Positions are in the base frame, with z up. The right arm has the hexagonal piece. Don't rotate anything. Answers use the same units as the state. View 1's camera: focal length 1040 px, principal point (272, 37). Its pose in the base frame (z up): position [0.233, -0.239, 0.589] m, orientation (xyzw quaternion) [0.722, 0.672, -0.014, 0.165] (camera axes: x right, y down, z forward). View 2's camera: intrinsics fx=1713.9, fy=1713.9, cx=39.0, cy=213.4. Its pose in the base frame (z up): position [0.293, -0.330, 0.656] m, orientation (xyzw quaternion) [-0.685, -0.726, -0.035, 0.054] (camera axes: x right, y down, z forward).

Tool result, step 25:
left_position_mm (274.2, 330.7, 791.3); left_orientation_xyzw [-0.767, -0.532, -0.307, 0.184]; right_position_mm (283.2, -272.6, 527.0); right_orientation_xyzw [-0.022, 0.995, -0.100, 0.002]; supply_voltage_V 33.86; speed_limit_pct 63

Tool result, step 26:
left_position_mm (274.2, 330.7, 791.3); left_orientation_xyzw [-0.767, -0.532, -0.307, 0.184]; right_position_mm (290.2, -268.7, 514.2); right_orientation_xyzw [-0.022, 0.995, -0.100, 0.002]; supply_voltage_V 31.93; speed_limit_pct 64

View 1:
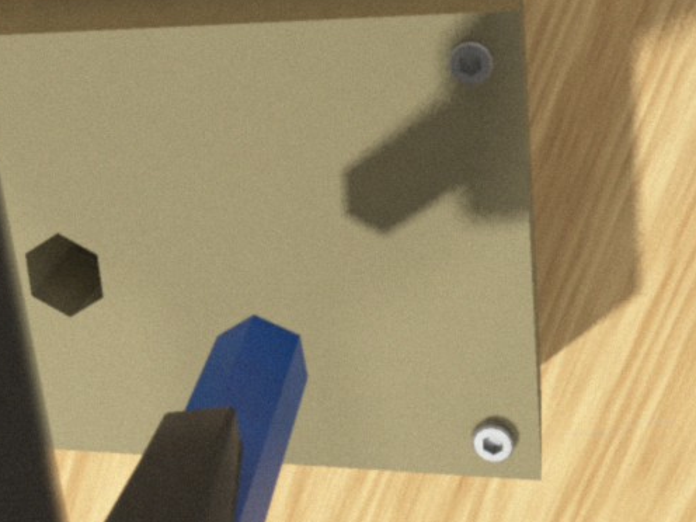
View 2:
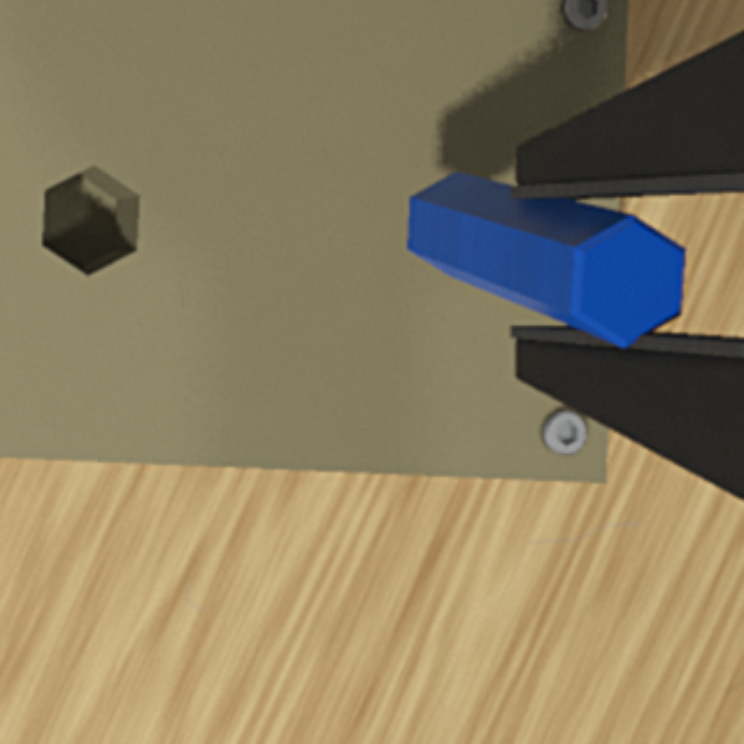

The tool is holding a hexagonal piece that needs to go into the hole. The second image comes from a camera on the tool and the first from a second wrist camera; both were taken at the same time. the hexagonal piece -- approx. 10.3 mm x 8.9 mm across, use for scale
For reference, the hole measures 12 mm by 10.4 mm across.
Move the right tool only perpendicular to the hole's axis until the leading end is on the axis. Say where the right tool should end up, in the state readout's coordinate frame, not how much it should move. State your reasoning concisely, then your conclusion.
Now at (290.2, -268.7, 514.2)
Move by (1.3, -32.5, 0.0)
x: 290.2 + 1.3 = 291.5
y: -268.7 - 32.5 = -301.2
z: 514.2 + 0.0 = 514.2
Answer: (291.5, -301.2, 514.2)
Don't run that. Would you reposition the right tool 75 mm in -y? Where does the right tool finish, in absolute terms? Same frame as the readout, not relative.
(290.2, -343.7, 514.2)
